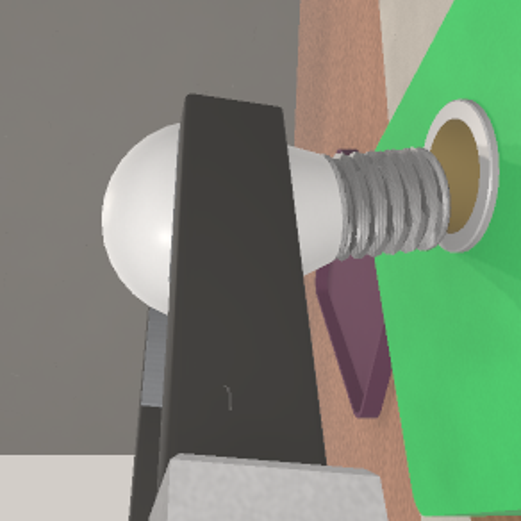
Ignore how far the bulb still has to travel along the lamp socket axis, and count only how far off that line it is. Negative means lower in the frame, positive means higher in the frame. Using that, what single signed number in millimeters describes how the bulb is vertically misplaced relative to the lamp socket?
-5.4 mm

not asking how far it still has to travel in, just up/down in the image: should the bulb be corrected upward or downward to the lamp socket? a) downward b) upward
b

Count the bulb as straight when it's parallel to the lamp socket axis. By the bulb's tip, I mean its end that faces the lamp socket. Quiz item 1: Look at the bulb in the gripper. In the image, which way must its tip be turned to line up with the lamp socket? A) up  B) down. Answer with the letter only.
B

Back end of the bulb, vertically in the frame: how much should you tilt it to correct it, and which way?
6°, up

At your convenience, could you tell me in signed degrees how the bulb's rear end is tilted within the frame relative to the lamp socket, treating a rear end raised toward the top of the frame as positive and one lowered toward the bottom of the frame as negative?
-6°

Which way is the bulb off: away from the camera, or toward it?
away

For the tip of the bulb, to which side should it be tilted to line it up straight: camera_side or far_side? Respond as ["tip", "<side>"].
["tip", "camera_side"]

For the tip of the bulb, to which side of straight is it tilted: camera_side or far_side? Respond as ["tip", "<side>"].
["tip", "far_side"]
